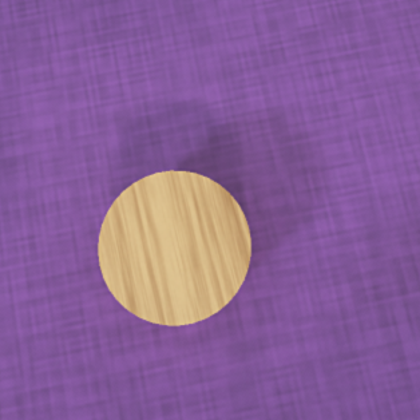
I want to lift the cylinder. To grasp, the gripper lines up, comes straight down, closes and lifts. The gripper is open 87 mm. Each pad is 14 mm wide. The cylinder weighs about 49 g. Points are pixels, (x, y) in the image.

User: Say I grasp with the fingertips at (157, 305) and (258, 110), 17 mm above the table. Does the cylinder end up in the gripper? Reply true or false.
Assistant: false
